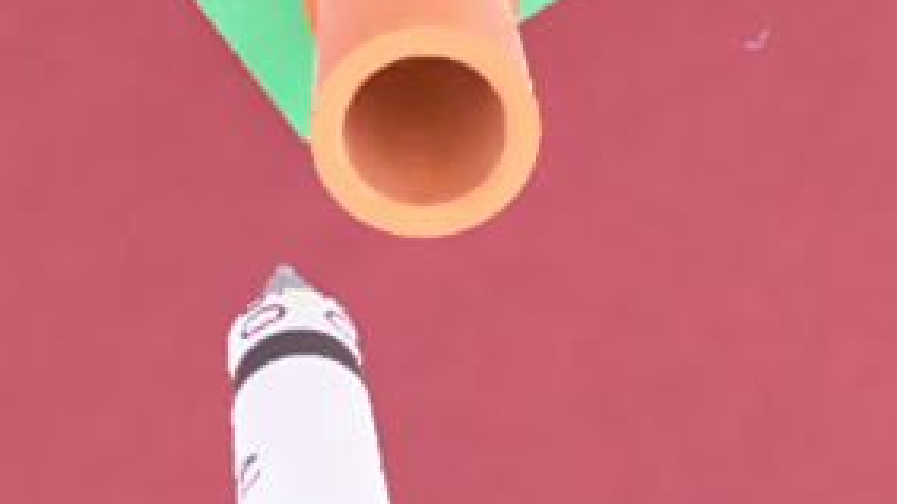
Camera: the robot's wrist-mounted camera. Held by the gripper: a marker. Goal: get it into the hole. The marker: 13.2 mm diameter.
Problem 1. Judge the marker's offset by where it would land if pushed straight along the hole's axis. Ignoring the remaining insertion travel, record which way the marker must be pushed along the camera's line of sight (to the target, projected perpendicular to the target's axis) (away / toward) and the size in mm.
Toward, 12 mm

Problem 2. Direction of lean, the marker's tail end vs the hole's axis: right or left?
Right

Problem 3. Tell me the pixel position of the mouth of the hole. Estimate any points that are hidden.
(425, 135)

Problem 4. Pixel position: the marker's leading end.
(283, 269)

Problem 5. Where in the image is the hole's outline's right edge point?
(508, 135)

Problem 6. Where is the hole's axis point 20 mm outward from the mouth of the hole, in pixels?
(433, 215)

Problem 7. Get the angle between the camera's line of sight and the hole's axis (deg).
25

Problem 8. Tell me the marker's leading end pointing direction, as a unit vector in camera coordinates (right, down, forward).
[-0.11, -0.48, 0.87]

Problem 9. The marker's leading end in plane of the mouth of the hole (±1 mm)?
No

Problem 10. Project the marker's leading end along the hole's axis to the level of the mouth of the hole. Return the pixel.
(286, 229)
